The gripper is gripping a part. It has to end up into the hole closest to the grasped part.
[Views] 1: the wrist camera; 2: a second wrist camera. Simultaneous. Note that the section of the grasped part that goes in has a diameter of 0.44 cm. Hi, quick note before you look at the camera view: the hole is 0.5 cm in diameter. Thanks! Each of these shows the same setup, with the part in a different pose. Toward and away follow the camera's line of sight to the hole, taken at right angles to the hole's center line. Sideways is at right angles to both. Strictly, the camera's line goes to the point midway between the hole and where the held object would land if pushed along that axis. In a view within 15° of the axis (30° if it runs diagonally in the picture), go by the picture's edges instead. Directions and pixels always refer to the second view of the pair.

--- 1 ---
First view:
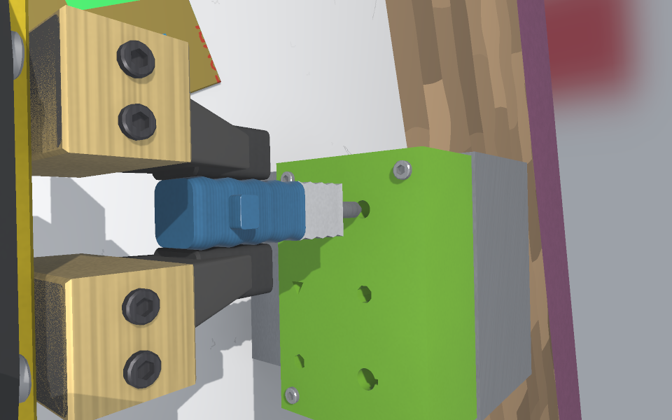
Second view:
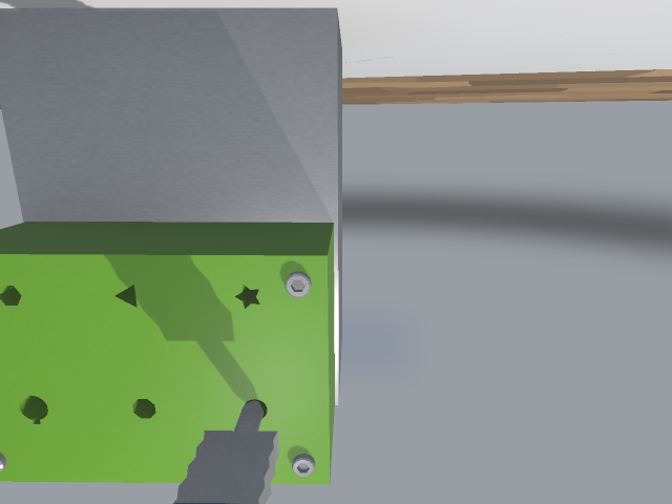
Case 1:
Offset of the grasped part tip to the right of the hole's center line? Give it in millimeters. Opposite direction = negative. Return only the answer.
-0.4
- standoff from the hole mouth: 0.2 mm

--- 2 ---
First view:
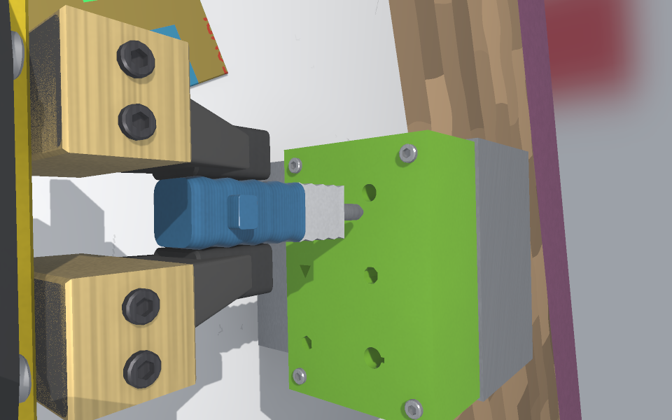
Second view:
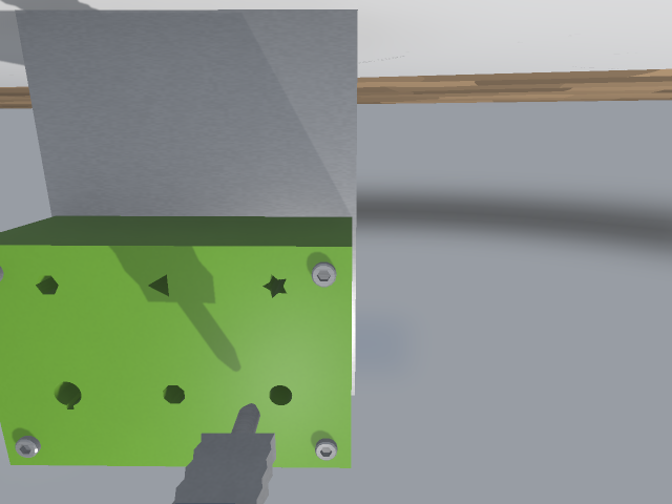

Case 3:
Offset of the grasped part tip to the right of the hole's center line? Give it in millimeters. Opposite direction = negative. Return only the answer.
-5.0
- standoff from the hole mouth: 4.4 mm

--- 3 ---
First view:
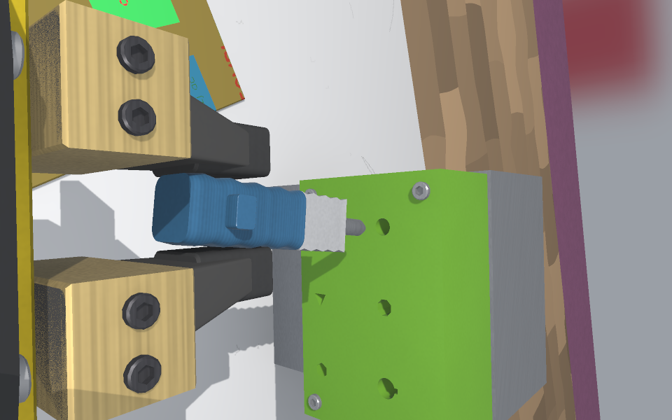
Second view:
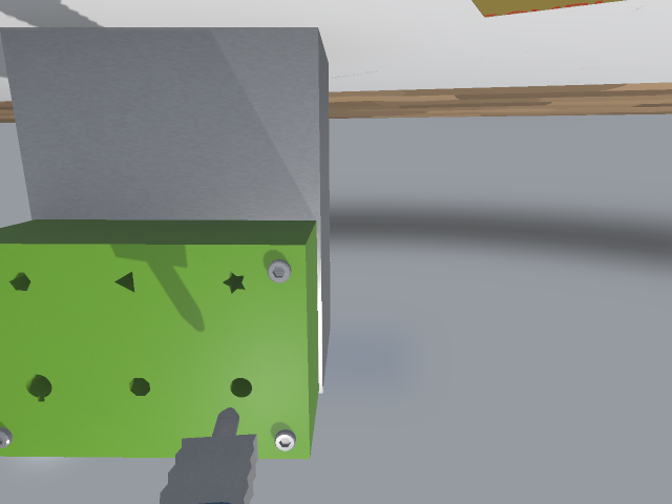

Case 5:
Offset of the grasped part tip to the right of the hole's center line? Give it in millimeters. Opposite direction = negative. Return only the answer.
0.0
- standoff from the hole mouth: 9.2 mm

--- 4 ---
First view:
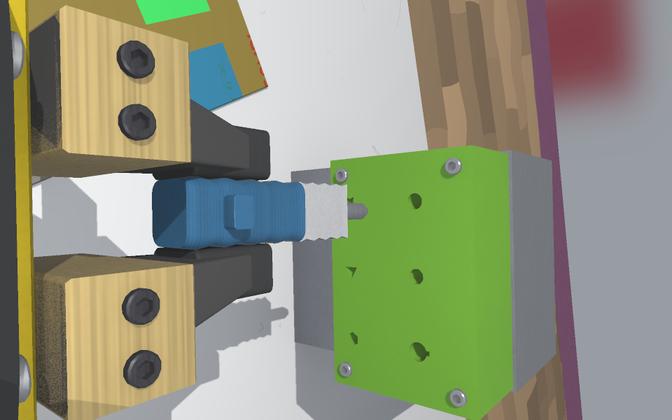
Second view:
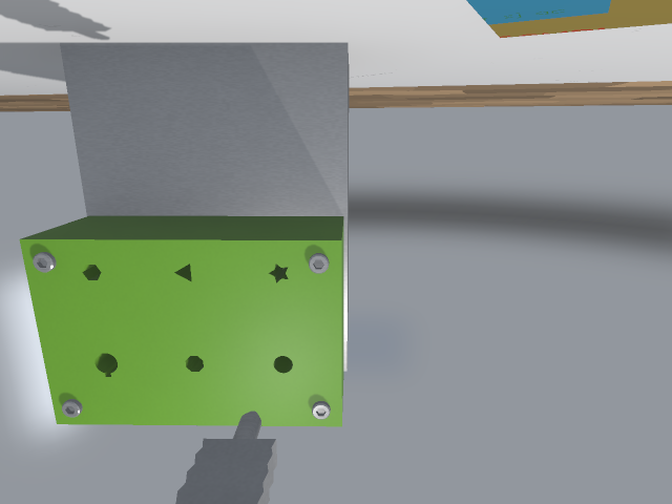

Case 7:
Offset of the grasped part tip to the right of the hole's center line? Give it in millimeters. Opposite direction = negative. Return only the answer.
-3.0
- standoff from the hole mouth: 23.4 mm

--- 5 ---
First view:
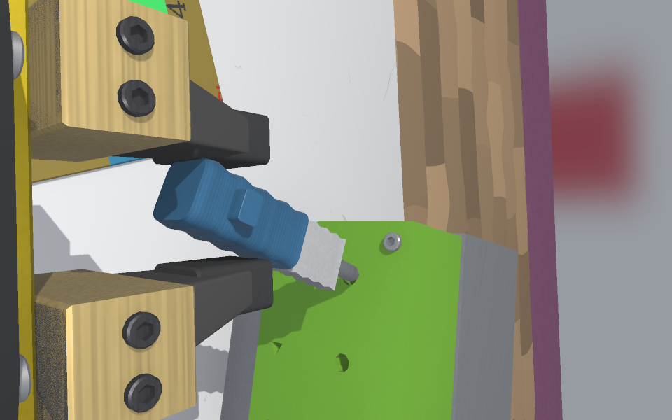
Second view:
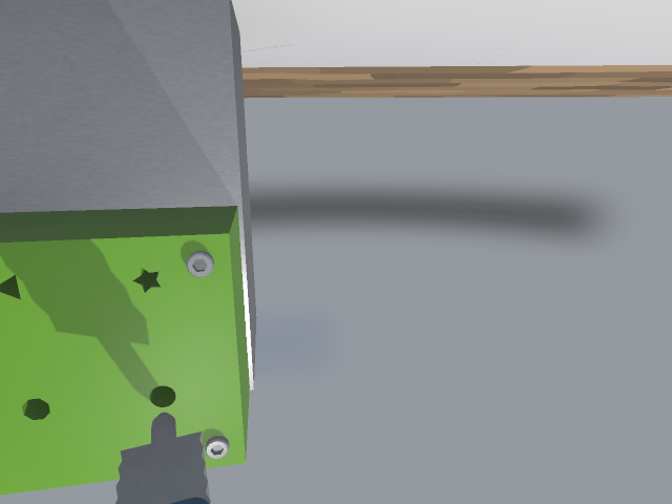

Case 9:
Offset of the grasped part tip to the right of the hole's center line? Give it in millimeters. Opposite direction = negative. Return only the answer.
1.5
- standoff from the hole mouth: 1.9 mm
